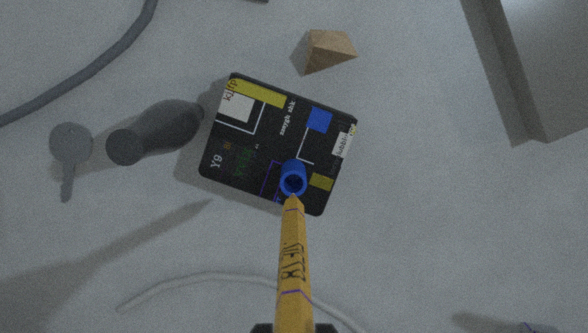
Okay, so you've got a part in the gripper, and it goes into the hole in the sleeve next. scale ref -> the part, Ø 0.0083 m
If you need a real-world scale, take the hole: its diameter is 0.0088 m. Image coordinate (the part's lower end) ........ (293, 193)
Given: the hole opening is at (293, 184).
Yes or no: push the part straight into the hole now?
Yes. It's lined up and straight, so guide it straight in.
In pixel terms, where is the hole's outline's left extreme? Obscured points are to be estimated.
(283, 184)
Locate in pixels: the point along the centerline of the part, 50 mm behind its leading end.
(293, 234)
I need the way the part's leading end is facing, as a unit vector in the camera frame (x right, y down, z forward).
[0.00, -0.20, 0.98]
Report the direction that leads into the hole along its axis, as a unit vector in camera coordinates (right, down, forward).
[0.00, -0.20, 0.98]
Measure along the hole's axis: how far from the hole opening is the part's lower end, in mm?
Unclear when looking along the axis: about 14 to 37 mm. A side view would settle it.
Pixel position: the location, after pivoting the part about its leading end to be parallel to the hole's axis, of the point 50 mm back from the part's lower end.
(292, 234)
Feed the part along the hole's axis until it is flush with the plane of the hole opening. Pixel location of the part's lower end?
(293, 183)
